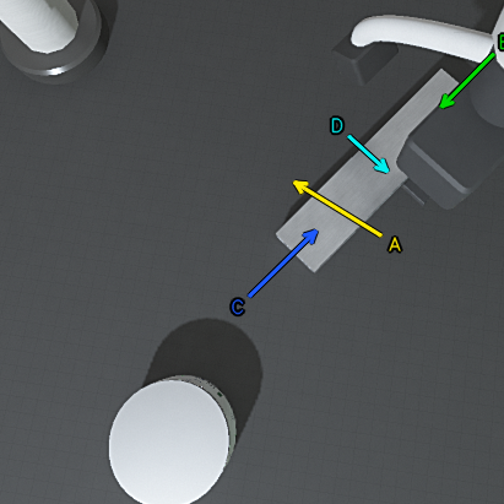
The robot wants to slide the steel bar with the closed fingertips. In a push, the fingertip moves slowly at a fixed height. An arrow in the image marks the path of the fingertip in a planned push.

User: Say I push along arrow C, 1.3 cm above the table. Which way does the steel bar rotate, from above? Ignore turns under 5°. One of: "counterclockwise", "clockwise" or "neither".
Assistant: neither
